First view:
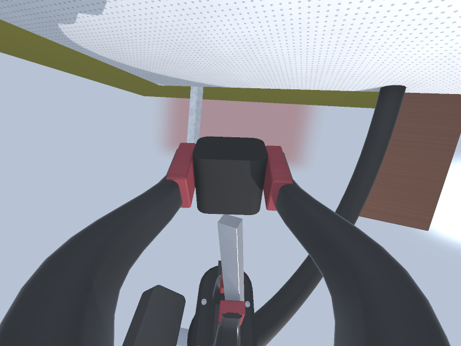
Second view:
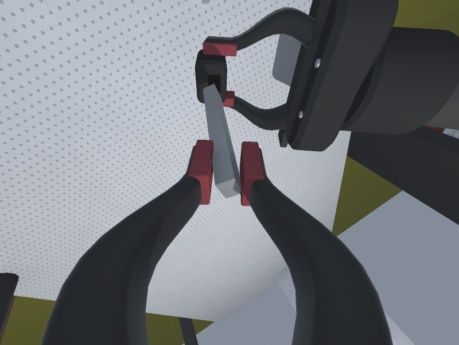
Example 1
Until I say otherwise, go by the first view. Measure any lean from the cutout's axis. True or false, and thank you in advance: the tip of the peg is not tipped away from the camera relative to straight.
False
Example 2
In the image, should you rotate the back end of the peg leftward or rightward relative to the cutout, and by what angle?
Leftward, 4°
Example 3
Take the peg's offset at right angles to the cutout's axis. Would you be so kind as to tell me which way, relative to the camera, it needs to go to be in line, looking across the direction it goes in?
Toward the camera
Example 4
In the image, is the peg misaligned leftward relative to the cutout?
No
